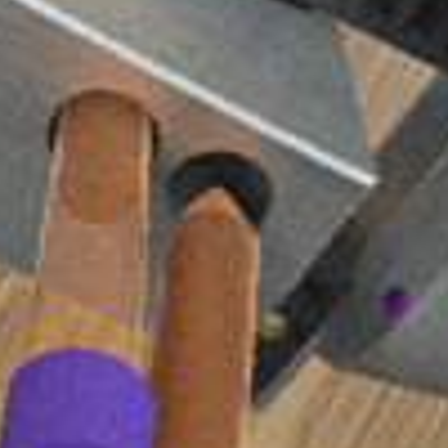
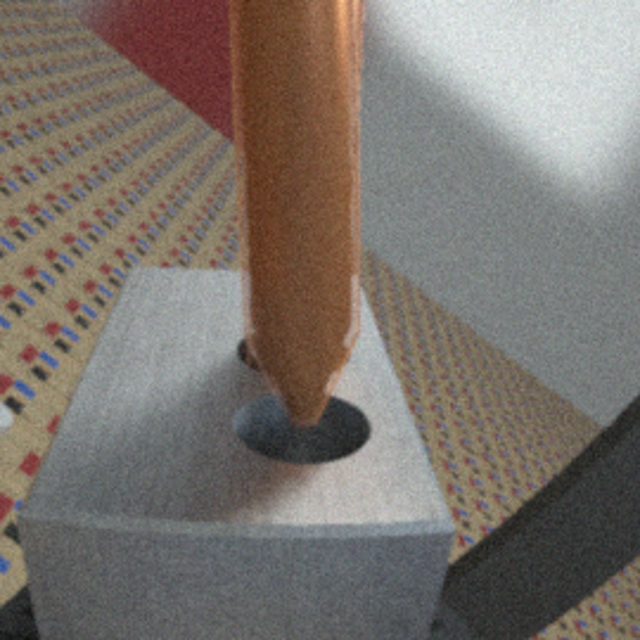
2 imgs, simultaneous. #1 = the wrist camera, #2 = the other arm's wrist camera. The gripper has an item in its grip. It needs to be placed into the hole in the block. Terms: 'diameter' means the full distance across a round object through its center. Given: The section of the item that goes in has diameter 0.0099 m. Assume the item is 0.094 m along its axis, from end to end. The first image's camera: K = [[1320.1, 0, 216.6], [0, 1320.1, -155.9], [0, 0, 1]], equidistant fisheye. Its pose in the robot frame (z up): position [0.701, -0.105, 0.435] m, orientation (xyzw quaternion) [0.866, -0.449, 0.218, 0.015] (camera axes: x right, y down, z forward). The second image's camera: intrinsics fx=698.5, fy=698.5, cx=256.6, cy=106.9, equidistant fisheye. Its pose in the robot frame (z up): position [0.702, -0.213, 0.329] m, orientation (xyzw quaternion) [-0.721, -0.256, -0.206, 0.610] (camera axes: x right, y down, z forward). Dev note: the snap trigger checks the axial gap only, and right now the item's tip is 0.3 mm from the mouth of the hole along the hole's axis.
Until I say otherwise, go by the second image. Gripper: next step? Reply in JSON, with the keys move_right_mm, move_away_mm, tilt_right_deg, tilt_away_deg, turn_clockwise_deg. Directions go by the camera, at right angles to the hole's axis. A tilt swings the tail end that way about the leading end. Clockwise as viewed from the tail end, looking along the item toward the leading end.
{"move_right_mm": 0.0, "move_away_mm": -0.3, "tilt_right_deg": 5, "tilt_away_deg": -3, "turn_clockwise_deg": 0}
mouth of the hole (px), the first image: (217,197)
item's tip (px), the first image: (216,197)
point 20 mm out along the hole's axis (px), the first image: (223,309)
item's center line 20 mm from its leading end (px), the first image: (202,314)
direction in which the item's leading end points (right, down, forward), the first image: [0.06, -0.35, 0.94]
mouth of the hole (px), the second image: (302,424)
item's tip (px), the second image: (303,420)
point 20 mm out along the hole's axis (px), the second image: (318,211)
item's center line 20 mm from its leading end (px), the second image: (298,203)
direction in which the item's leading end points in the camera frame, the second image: [0.04, 1.00, 0.07]
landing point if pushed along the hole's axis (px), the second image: (303,423)
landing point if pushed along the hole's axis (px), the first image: (216,195)
